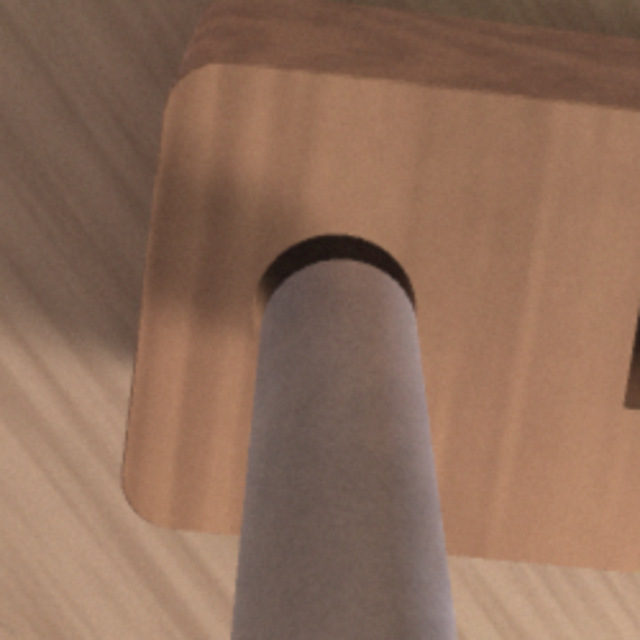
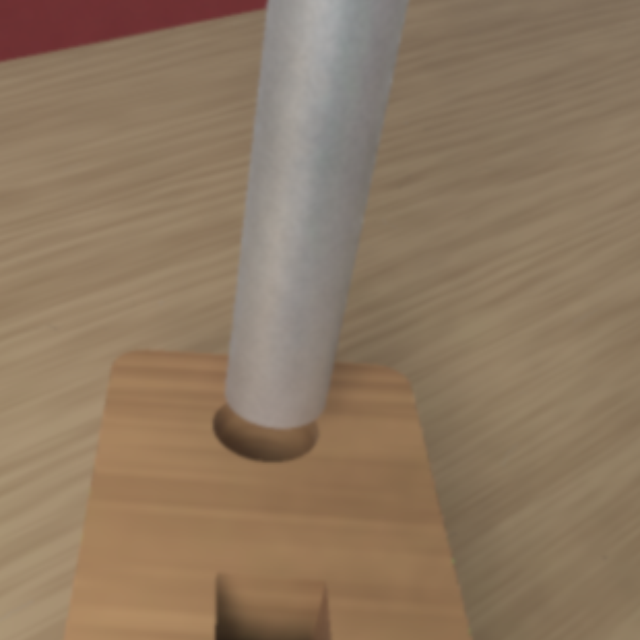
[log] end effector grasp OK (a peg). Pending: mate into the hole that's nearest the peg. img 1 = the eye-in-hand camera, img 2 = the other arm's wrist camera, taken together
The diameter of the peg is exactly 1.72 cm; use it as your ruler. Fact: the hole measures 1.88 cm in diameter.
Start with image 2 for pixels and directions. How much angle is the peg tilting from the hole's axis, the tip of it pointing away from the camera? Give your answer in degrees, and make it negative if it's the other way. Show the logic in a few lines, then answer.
Tip at [275, 395]
50 mm back along its center line: [320, 105]
If it were straight, that would be at [319, 102]
The difference has a component of 2.6 px toward the camera
At about 2.69 px/mm, that's 2.6 / 2.69 = 1.0 mm
Its rear end leans asin(1.0 / 50) = 1° that way, so its tip points away from the camera
So: 1
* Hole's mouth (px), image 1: [334, 311]
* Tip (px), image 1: [338, 333]
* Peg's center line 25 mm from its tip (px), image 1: [340, 448]
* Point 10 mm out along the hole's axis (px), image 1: [333, 350]
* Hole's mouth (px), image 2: [265, 427]
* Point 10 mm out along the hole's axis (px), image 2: [272, 381]
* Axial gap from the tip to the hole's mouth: 7.5 mm
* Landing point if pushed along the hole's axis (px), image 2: [270, 429]
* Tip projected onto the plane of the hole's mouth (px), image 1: [339, 305]
